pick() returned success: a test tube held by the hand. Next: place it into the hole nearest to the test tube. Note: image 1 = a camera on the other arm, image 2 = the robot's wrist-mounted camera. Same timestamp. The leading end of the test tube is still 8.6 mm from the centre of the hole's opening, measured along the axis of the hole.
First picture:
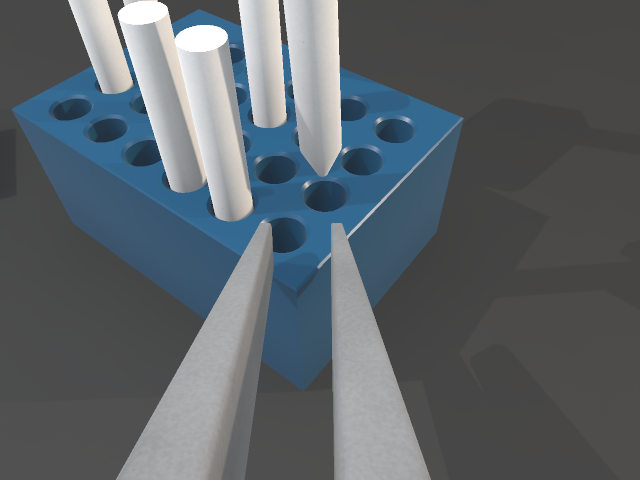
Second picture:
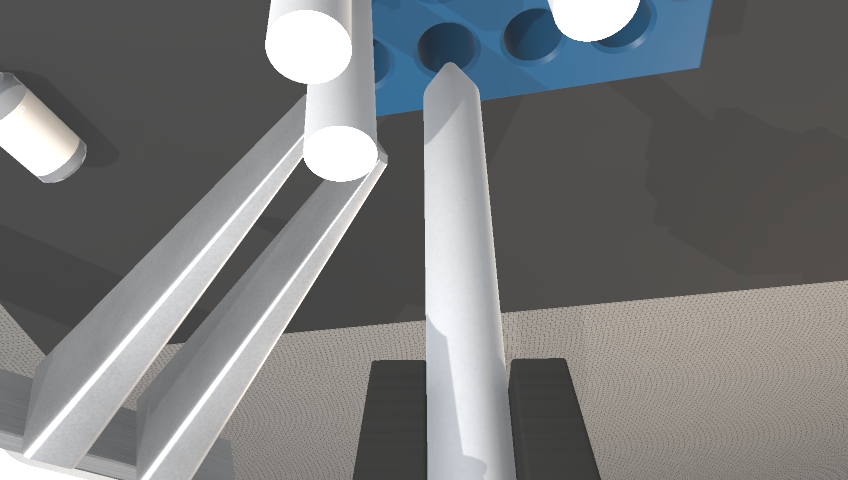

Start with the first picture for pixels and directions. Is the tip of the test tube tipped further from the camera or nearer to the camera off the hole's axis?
further
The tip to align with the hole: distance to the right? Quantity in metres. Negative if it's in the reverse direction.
0.0008
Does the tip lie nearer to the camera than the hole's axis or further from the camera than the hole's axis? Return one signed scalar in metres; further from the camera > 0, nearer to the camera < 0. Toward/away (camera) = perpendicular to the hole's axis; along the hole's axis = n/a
0.0007
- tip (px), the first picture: x=322, y=173
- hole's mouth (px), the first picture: x=325, y=193
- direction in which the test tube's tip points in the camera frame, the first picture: [0.05, 0.61, 0.79]
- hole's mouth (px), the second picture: x=447, y=51
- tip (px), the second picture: x=450, y=67
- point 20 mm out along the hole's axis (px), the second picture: x=454, y=100
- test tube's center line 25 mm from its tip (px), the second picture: x=453, y=134
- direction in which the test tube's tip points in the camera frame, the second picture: [-0.01, -0.75, 0.66]
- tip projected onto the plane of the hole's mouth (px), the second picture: x=446, y=47
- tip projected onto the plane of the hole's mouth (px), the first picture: x=322, y=192
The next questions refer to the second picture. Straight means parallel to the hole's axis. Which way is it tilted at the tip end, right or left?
right
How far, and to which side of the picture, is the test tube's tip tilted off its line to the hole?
4° to the right
